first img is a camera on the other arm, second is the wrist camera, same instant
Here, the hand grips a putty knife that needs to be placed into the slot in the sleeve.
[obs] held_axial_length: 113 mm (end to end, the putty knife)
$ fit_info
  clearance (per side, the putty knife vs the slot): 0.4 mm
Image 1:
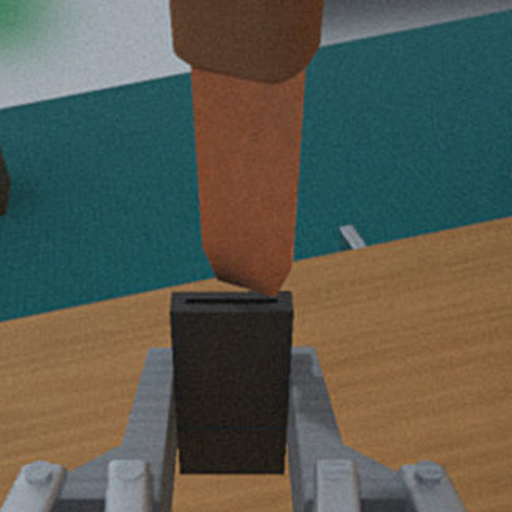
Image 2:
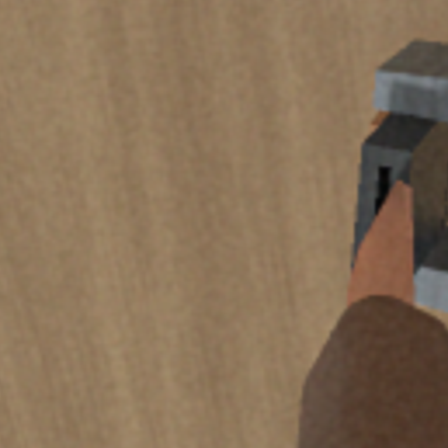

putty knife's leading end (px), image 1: [246, 288]
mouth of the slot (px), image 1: [231, 301]
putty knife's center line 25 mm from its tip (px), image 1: [246, 180]
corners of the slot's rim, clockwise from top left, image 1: [185, 299], [277, 298], [278, 303], [184, 304]
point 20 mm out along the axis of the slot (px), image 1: [231, 204]
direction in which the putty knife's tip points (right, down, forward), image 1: [0.04, 0.60, 0.80]
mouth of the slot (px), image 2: [379, 224]
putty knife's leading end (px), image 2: [379, 214]
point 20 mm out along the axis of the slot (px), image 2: [340, 275]
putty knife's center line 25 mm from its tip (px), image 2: [378, 288]
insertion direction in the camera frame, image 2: [0.28, -0.49, 0.82]
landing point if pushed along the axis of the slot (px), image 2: [385, 206]
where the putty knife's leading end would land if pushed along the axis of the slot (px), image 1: [246, 303]
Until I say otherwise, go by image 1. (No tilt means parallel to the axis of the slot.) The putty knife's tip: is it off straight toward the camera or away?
Away, by 15°.
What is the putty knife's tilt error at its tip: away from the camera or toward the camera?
The tip is off by 15° away from the camera.
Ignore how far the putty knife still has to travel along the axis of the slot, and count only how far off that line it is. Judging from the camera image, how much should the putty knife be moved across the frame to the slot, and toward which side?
2.9 mm toward the left
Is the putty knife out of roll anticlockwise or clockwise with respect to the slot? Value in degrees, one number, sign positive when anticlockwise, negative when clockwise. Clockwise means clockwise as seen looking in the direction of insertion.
-23
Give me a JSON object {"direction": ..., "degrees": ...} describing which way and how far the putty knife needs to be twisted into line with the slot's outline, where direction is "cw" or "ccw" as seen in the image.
{"direction": "ccw", "degrees": 23}
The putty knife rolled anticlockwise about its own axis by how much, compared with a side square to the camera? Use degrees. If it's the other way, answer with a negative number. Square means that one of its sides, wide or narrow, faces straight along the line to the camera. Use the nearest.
-22
